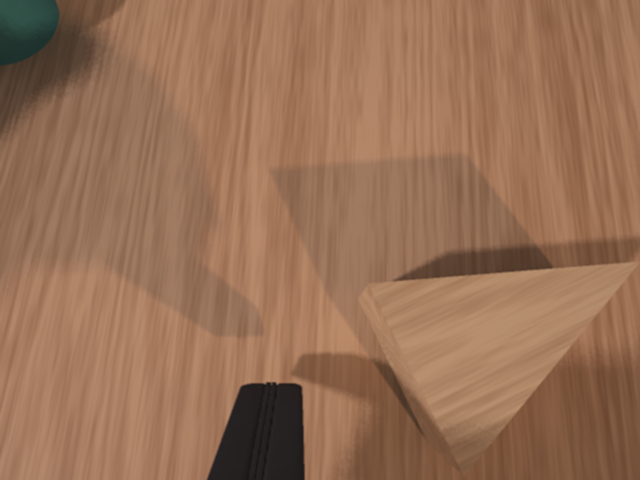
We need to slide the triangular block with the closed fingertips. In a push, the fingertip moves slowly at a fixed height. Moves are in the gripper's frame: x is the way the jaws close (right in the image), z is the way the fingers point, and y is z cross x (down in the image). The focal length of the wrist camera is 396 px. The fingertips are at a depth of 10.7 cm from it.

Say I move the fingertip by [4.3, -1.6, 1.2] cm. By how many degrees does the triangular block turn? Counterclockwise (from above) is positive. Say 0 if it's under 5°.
-18

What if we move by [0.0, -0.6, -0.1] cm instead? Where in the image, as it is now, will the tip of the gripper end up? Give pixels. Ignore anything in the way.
[270, 376]

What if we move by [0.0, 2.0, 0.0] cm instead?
[276, 446]

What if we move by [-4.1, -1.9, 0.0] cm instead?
[108, 331]
